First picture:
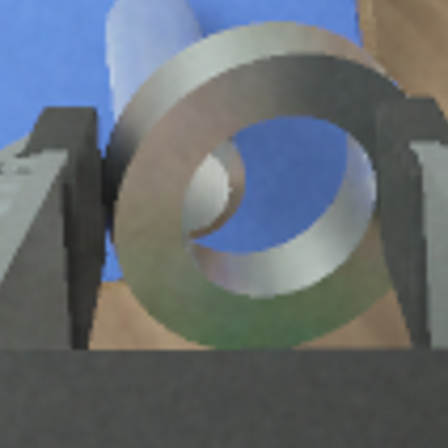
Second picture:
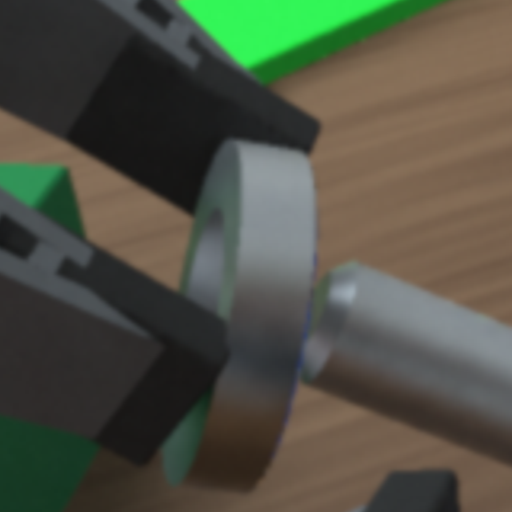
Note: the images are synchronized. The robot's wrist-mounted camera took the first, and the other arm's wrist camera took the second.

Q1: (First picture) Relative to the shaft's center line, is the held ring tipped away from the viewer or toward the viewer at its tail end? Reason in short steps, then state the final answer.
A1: Leading end at (256, 168)
10 mm back along its center line: (289, 225)
If it were straight, that would be at (270, 212)
The difference has a component of 18.5 px away from the viewer
At about 9.87 px/mm, that's 18.5 / 9.87 = 1.9 mm
Its tail end leans asin(1.9 / 10) = 11° that way, so its leading end points toward the viewer
Answer: Away
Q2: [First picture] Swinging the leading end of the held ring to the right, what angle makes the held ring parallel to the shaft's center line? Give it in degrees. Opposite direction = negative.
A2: 8
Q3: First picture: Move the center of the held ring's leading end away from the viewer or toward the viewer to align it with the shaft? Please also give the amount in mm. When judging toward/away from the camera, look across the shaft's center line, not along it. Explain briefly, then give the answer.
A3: The first picture: leading end at (256, 168), shaft at (184, 189)
The second picture: leading end at (272, 320), shaft at (311, 315)
Let g be the gap along the axis, d the offset away from the first picture's camera, and s the offset to the right in the first picture
s ≈ 7.8 mm
In the first picture it looks -0.6 mm out along the axis: 0.42 g + 0.9 d - 0.06 s = -0.6
In the second picture it looks 3.3 mm out along the axis: 0.98 g + 0.1 d - 0.17 s = 3.3
Solving: g = 5.0 mm, d = -2.5 mm
Answer: 2.5 mm away
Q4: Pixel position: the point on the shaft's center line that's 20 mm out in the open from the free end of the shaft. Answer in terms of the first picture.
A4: (203, 283)
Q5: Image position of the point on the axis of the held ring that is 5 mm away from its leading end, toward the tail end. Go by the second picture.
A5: (221, 312)
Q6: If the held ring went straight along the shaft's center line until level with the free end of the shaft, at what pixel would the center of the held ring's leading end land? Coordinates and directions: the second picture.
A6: (318, 339)
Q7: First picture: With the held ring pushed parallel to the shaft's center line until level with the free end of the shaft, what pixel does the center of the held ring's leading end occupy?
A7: (249, 149)
